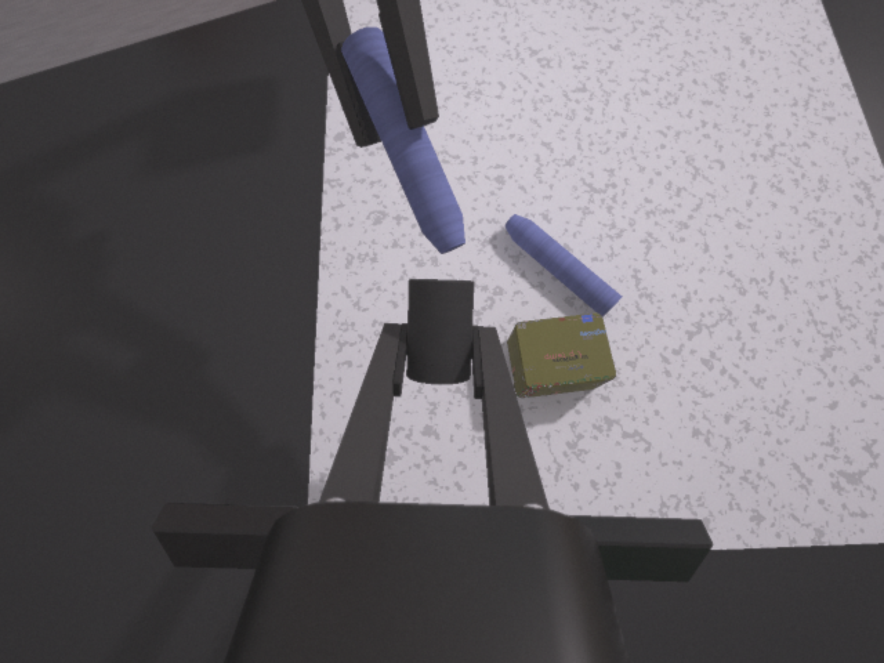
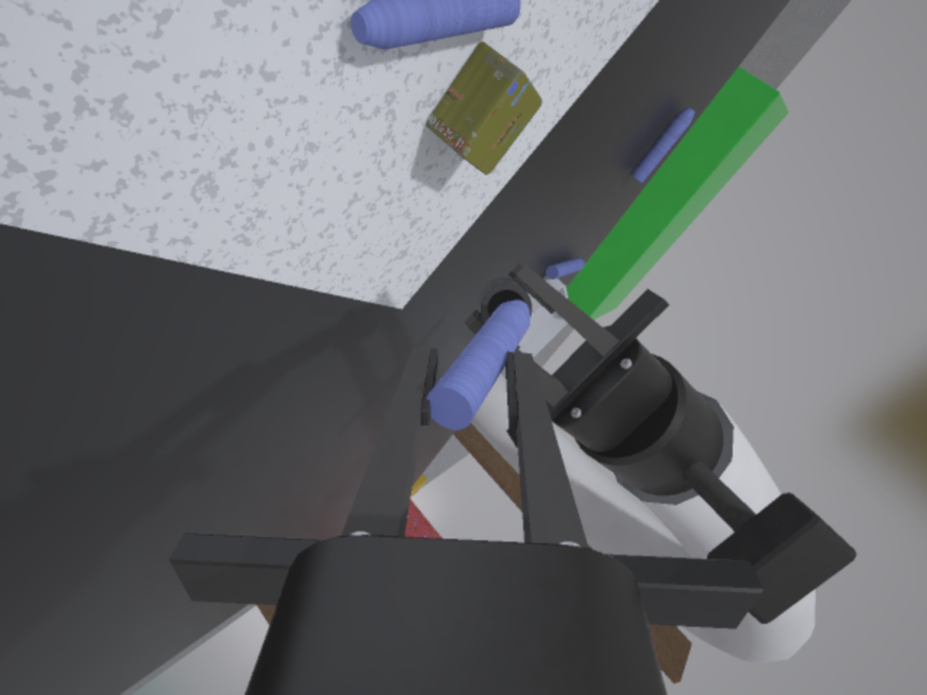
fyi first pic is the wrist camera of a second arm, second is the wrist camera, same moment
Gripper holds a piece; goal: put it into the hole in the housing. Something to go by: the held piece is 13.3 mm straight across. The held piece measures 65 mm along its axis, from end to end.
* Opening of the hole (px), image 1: (441, 279)
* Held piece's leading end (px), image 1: (453, 248)
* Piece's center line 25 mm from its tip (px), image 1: (419, 171)
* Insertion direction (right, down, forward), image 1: [-0.03, 0.99, 0.13]
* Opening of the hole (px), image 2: (506, 309)
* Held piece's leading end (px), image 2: (518, 310)
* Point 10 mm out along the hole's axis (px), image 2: (508, 312)
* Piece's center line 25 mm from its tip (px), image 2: (497, 340)
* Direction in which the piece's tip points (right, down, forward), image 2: [0.37, -0.46, 0.81]
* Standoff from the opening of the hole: 9 mm
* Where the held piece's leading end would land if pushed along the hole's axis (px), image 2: (516, 307)
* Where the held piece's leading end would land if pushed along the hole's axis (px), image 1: (452, 280)

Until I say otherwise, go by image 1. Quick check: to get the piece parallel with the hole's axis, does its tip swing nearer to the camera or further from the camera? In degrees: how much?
Further, 4.4°

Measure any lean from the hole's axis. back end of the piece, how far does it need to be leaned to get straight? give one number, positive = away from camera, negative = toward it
-4.4°

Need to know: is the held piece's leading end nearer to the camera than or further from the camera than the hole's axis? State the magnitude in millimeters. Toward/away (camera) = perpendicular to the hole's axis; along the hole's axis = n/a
Nearer, 2 mm

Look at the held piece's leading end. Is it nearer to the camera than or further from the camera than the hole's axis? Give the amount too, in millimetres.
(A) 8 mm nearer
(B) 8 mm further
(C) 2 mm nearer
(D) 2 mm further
C

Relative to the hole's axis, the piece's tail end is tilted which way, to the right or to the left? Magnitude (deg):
Left, 25.9°

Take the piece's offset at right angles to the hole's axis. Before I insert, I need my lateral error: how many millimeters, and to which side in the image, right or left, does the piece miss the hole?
3 mm, right

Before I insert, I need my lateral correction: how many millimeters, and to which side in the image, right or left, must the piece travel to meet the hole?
3 mm, left
